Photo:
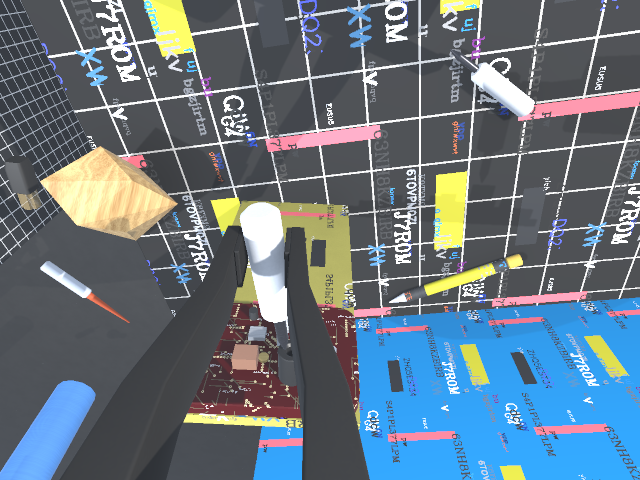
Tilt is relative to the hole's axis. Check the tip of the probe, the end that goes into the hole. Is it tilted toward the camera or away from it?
Away from it

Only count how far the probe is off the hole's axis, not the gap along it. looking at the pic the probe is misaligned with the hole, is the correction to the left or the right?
to the right

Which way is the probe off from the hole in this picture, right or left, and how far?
Left, 3.0 mm

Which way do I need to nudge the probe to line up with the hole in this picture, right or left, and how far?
Right, 3.0 mm

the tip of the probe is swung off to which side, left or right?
right
